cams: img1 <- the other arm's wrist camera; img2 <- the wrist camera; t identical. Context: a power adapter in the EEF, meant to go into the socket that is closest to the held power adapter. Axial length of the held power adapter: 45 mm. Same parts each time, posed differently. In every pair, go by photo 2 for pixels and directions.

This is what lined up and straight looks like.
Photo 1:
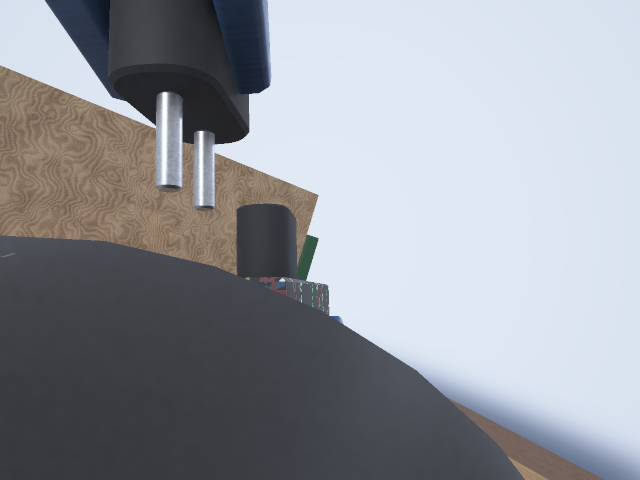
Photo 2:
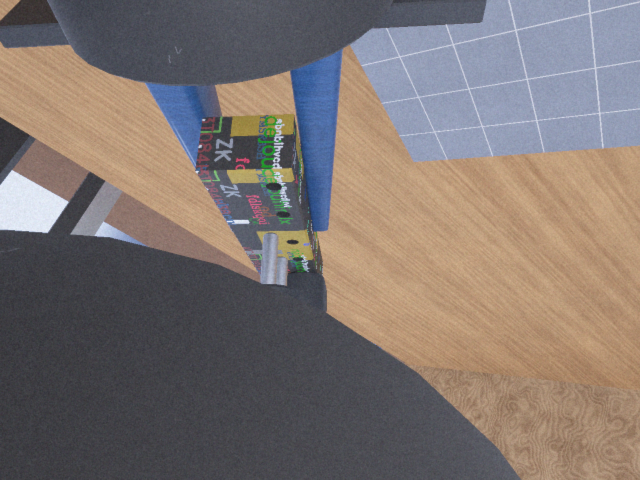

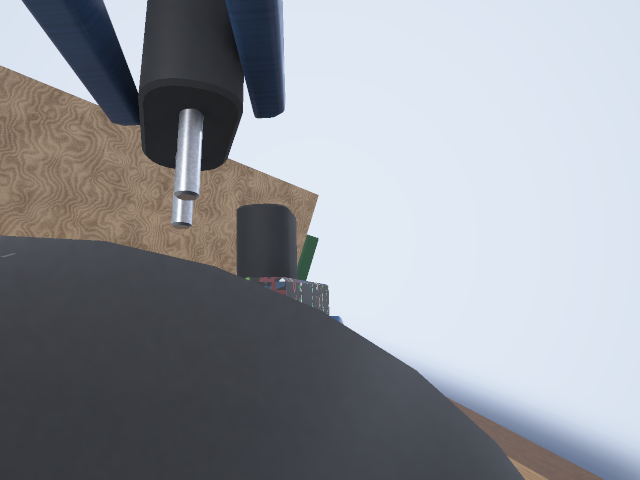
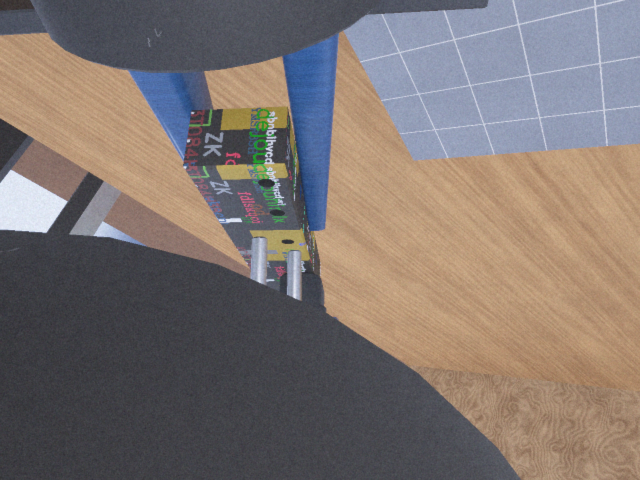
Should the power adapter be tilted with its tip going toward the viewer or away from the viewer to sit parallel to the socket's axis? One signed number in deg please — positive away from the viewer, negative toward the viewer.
9
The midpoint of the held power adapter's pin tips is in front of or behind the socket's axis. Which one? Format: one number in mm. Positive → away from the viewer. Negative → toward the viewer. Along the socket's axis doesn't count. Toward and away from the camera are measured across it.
3
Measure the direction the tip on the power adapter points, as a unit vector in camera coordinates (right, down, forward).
[0.00, -0.97, 0.24]

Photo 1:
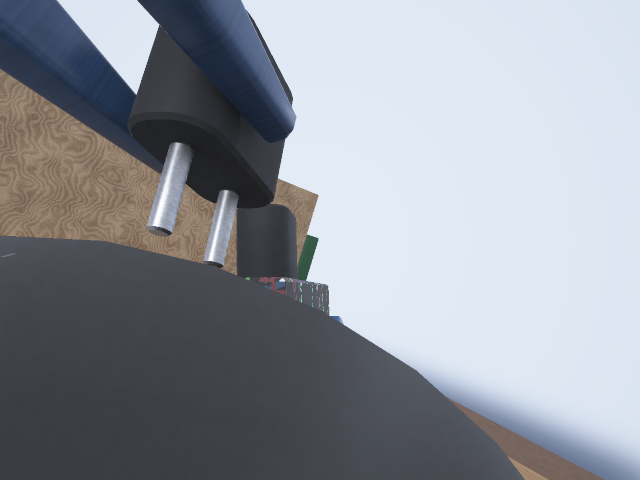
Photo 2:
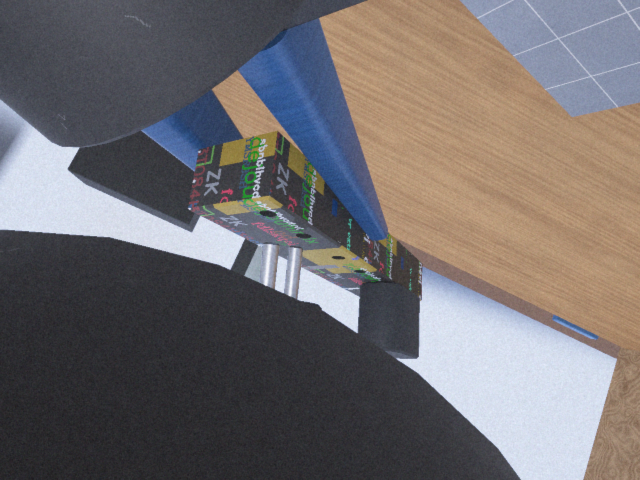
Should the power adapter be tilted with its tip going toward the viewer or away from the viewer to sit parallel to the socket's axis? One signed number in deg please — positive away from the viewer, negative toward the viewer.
16
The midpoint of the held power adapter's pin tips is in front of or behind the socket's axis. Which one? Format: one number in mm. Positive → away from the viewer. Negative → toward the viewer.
0
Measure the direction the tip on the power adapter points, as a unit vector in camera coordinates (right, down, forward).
[0.11, -0.99, 0.03]

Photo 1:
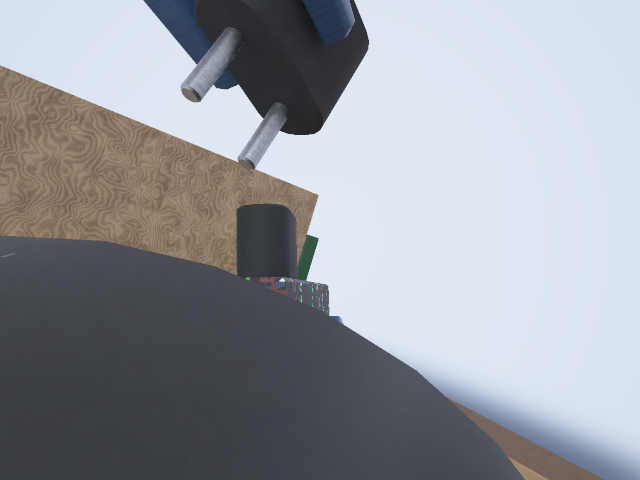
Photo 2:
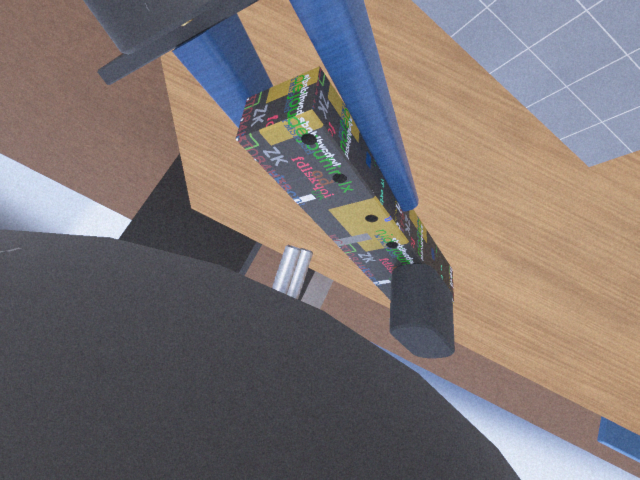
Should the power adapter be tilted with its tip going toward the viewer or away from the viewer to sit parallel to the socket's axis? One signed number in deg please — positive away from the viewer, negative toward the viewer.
31
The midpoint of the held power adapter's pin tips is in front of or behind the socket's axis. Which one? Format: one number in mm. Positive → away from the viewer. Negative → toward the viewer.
5
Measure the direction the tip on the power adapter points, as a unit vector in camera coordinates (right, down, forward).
[0.31, -0.95, 0.01]

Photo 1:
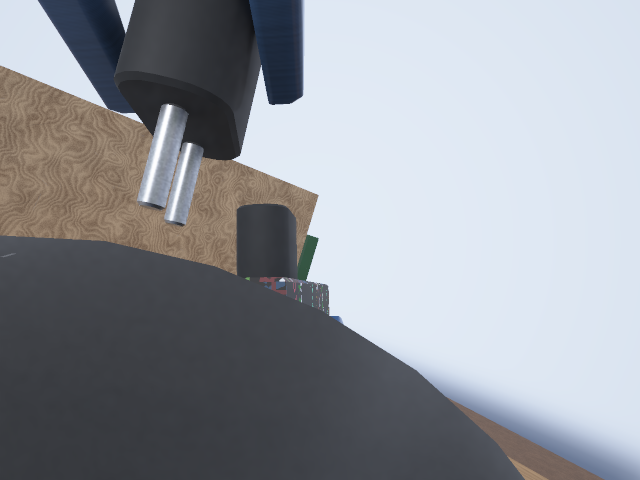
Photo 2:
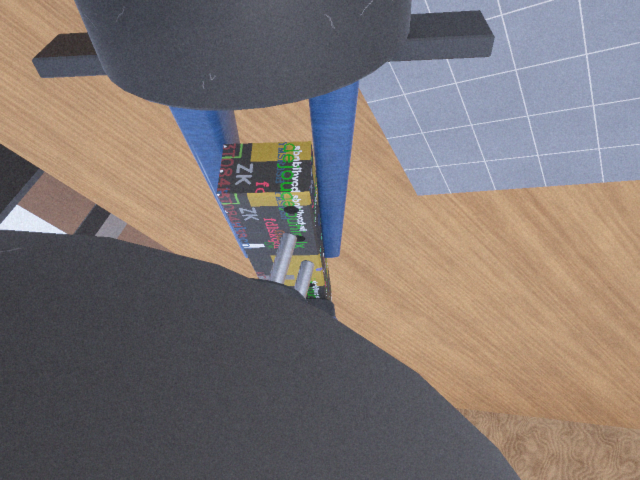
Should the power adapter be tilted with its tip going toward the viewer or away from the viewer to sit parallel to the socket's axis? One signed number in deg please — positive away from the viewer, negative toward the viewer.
4
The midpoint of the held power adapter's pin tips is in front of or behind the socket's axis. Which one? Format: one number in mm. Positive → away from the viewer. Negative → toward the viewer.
-6
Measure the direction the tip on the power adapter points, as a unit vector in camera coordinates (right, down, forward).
[0.24, -0.89, 0.39]
